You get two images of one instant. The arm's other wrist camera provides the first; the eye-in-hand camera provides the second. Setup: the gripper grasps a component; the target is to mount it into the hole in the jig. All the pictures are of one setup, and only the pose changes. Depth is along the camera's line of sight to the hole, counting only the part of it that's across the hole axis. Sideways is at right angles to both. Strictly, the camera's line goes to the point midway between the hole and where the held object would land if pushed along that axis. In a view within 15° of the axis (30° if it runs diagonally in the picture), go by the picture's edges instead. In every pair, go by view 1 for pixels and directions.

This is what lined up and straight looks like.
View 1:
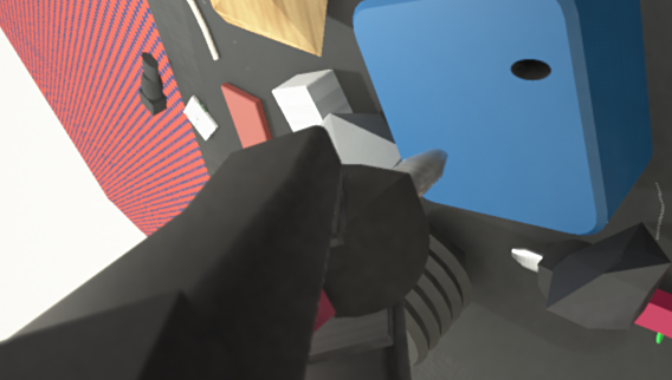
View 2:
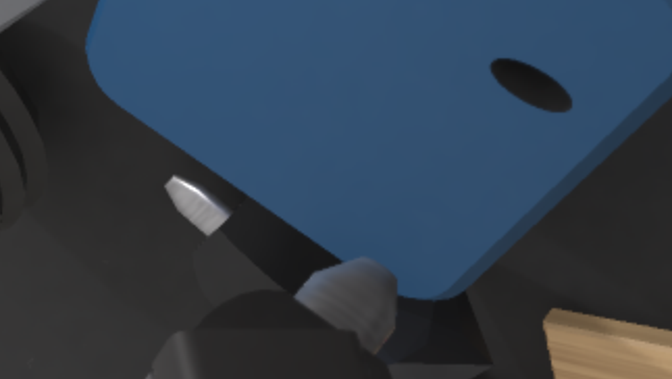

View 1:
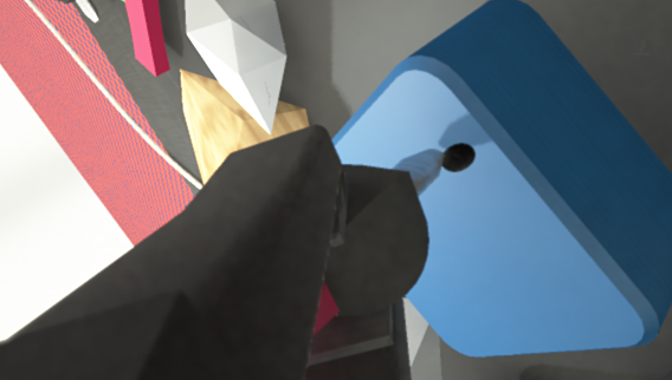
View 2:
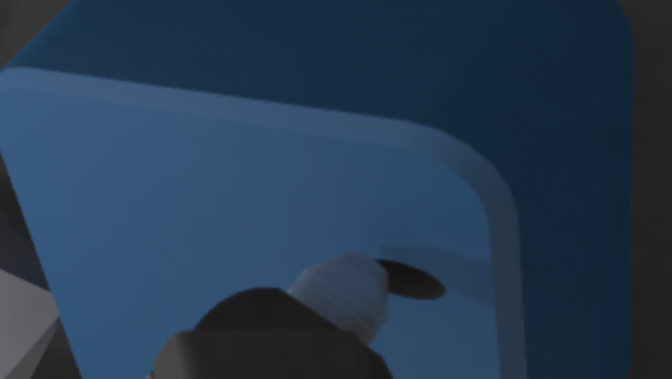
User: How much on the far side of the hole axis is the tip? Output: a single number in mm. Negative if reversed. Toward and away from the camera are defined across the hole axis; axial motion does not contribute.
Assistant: 1
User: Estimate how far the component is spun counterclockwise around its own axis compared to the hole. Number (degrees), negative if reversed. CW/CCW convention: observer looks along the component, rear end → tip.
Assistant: -32
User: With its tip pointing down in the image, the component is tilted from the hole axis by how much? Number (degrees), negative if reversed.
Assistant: -1
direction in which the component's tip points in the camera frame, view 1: [0.63, -0.56, 0.54]

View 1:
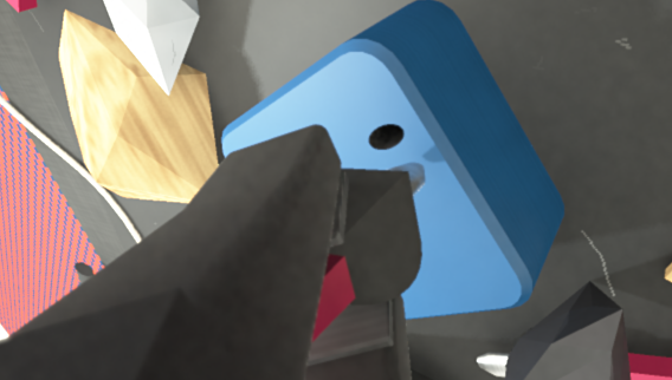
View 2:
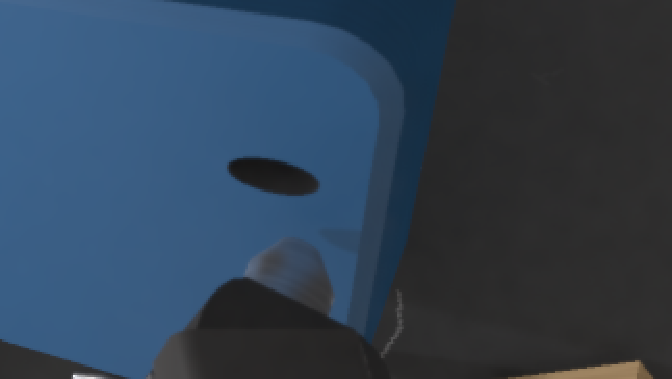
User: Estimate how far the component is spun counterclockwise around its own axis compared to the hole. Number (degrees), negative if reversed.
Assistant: -23
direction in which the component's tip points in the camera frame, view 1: [0.49, -0.45, 0.75]

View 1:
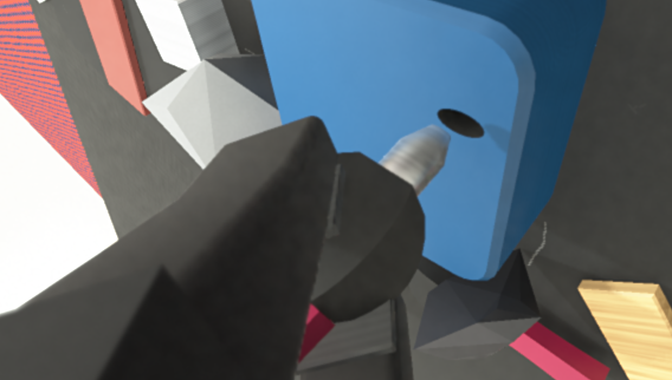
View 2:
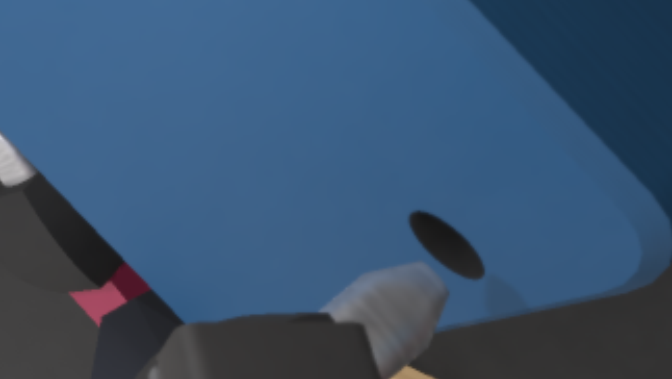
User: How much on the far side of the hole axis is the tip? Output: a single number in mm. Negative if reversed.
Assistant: -2
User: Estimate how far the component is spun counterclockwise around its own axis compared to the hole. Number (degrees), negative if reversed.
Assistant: 1
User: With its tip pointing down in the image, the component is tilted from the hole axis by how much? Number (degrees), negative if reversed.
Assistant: -4
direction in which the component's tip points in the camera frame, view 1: [0.65, -0.72, 0.24]

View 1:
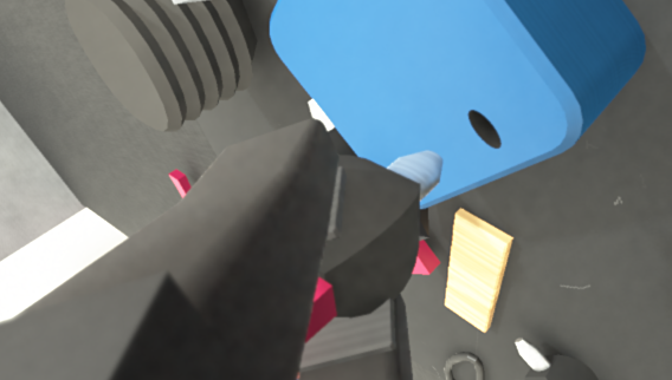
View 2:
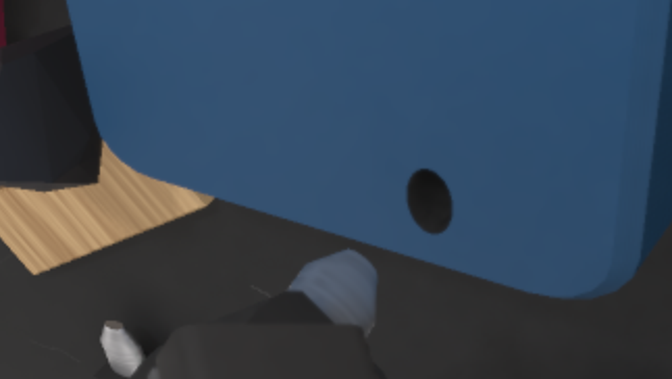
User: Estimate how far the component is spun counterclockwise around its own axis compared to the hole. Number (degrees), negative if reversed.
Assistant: 42
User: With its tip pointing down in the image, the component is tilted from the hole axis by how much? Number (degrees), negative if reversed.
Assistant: 0
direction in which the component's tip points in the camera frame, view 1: [0.62, -0.53, 0.57]

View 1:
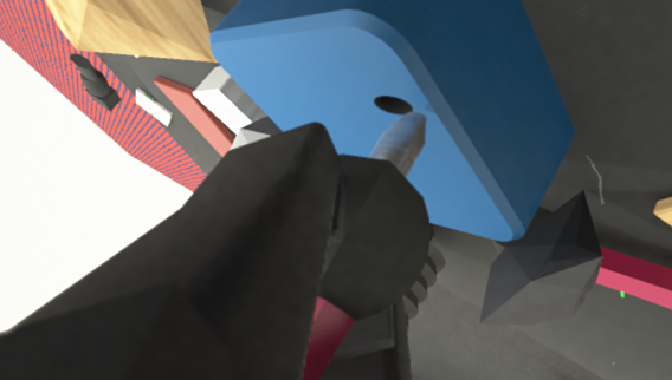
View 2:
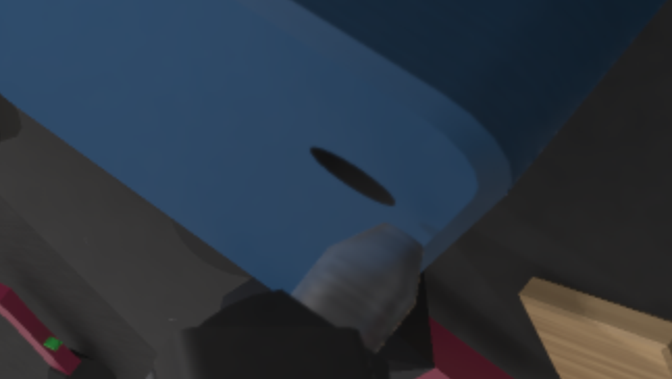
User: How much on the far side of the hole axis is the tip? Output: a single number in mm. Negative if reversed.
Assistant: -5
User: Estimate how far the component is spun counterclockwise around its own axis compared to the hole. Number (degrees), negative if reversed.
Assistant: 0
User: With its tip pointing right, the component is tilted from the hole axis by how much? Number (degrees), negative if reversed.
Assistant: -3
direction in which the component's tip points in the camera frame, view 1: [0.48, -0.82, 0.31]
